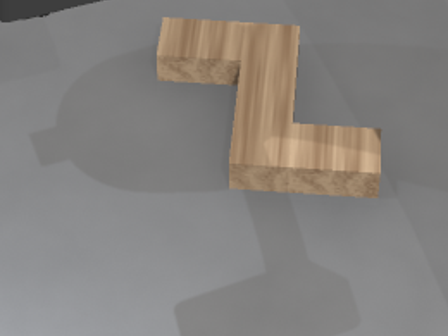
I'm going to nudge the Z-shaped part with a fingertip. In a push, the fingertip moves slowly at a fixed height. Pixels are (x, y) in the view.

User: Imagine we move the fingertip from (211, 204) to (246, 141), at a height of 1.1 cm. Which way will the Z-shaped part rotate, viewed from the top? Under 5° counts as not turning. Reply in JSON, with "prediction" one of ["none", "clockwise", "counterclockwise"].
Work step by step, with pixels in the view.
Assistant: In the view, it goes mostly up.
The center of mass is at (265, 103).
The push's line passes through the center of mass.
Pushing up, through the center of mass, slides it with almost no turn.
Answer: {"prediction": "none"}
